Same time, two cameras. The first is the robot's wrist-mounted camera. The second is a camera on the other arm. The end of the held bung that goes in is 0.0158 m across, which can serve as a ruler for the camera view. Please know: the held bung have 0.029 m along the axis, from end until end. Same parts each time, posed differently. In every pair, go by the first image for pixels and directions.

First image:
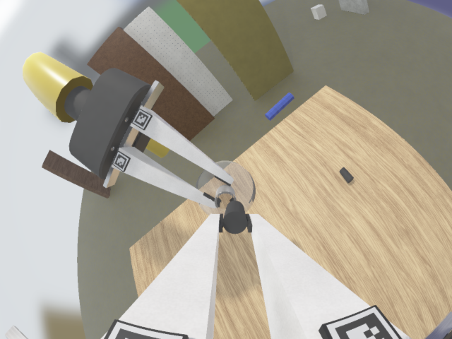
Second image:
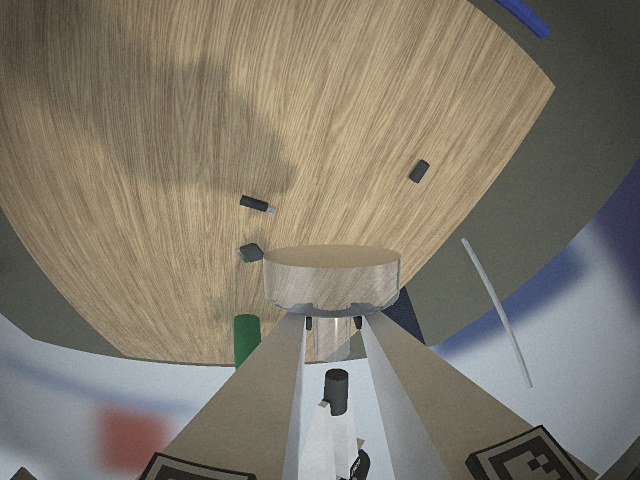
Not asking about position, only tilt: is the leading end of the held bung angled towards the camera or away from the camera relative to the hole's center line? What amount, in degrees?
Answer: Away, 0.5°
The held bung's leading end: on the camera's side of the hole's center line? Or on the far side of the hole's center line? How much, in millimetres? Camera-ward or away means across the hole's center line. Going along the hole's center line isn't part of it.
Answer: Far side, 0.7 mm
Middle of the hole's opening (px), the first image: (225, 201)

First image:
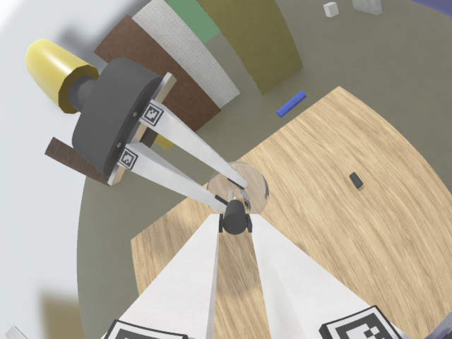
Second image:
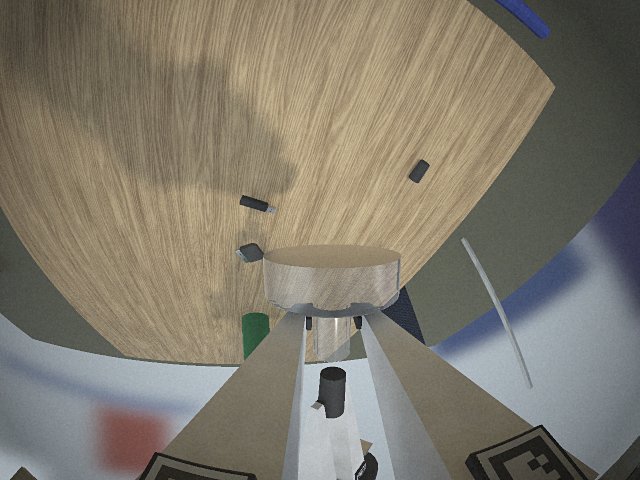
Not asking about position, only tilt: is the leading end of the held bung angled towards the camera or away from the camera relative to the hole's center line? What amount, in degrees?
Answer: Towards, 0.6°
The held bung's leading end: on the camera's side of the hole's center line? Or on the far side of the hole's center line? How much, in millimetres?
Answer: Camera's side, 4.4 mm
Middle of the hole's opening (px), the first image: (239, 207)

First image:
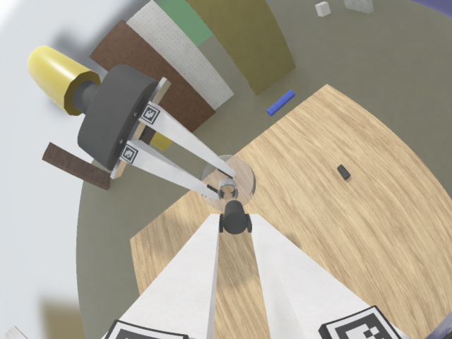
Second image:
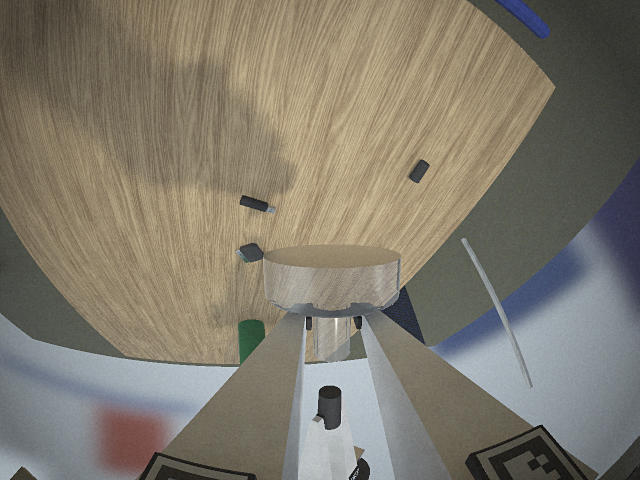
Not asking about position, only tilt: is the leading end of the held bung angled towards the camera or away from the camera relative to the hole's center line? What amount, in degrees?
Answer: 0.0°
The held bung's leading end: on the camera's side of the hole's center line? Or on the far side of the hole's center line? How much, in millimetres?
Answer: Far side, 3.4 mm
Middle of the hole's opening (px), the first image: (228, 193)

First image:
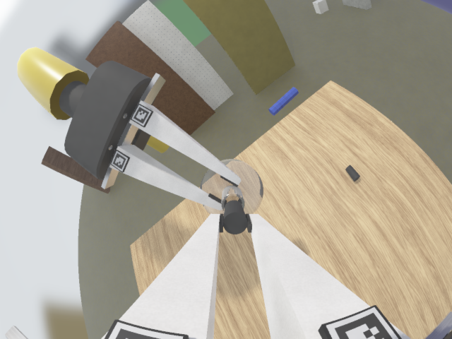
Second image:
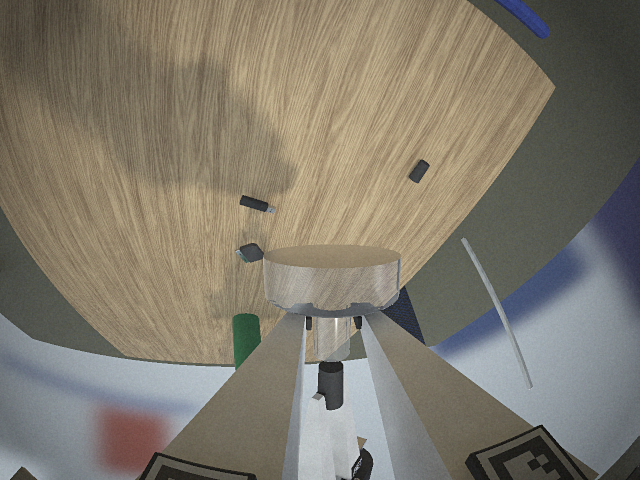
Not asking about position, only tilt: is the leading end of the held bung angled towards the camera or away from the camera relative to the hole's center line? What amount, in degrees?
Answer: 0.0°
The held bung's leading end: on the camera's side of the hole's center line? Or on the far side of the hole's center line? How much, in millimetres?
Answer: 0.0 mm
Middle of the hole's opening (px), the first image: (233, 204)

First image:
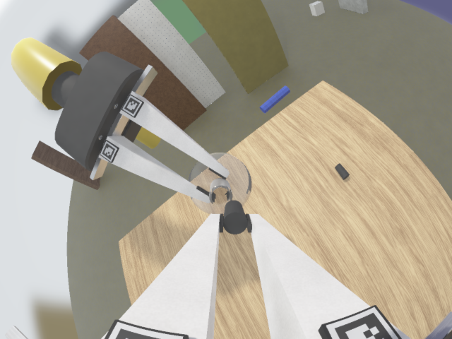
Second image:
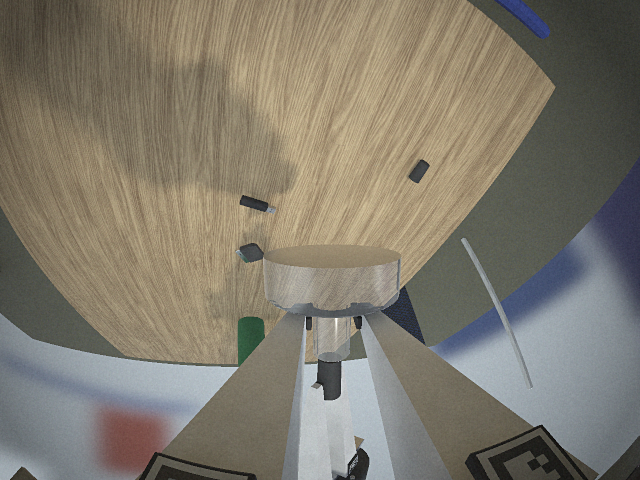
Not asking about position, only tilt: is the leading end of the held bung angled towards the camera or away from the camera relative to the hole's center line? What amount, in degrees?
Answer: Away, 0.9°
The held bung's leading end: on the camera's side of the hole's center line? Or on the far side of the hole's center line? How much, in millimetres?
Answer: Far side, 8.5 mm
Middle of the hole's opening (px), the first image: (220, 196)
